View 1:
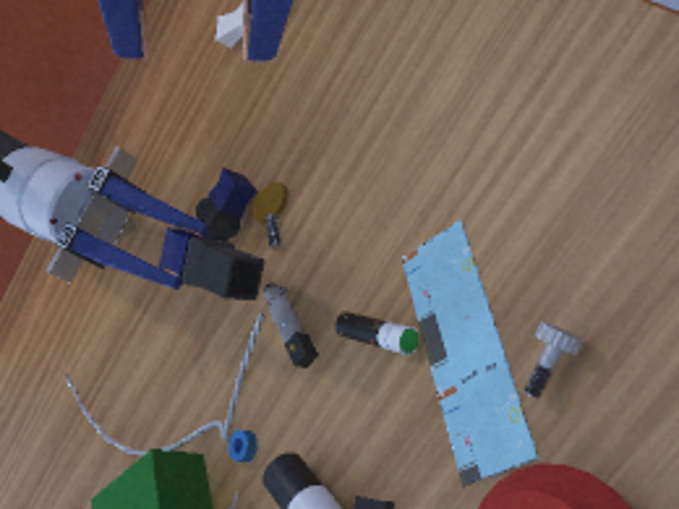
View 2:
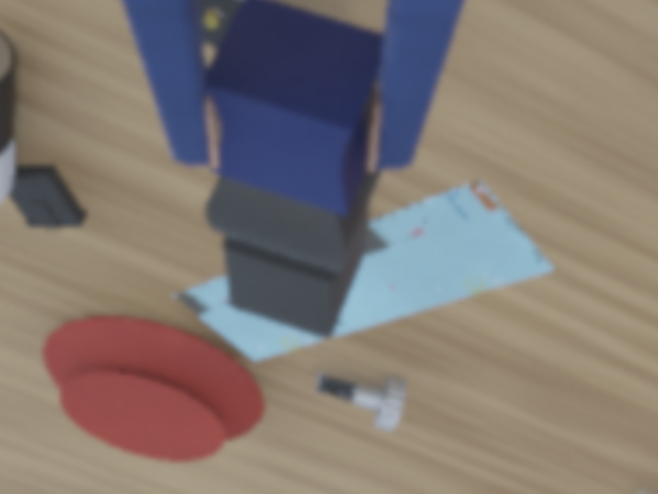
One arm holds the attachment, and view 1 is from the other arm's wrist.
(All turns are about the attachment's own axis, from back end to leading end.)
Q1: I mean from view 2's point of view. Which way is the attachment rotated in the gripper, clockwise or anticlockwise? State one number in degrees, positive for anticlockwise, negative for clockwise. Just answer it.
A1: -20
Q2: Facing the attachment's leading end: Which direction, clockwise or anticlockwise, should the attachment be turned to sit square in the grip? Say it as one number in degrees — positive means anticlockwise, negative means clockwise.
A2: -20
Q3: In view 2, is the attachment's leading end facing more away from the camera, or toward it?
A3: Away
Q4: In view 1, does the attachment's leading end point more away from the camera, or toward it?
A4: Toward
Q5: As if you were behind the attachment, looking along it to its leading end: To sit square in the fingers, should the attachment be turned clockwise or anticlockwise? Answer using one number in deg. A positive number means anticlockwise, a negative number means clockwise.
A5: 20
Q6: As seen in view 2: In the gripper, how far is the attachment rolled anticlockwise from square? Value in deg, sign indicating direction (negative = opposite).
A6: -20
